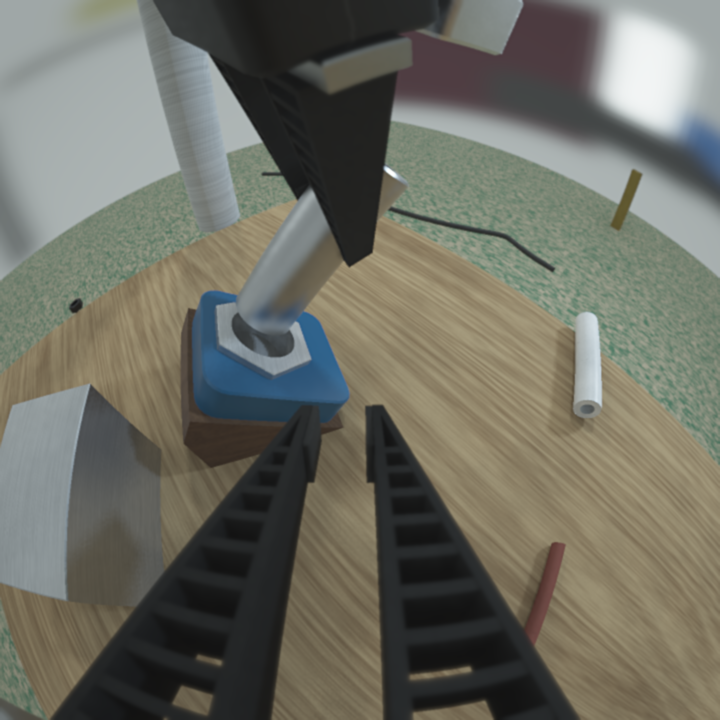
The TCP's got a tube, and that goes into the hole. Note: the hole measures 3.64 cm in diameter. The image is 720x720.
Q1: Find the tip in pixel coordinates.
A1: (264, 311)

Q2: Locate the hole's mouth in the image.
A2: (263, 331)

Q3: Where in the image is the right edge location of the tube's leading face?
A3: (290, 327)

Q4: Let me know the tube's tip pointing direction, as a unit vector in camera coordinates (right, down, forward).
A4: [-0.62, 0.59, 0.52]

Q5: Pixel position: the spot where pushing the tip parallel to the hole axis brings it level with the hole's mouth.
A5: (258, 322)

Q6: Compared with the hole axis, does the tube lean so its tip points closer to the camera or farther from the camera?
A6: Farther

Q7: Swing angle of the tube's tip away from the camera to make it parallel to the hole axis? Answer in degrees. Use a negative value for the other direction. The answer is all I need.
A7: -3

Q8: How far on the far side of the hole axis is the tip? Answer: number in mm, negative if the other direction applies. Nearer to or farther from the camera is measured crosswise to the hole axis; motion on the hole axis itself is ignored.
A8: 5.9

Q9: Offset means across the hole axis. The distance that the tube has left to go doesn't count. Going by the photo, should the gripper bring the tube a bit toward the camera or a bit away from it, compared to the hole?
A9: A bit toward the camera, 5.9 mm.

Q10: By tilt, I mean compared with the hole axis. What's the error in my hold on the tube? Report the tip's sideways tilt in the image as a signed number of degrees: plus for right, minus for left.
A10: -5°

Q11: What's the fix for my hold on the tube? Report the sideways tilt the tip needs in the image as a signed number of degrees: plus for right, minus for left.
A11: 5°

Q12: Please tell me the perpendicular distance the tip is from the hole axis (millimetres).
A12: 7.7 mm
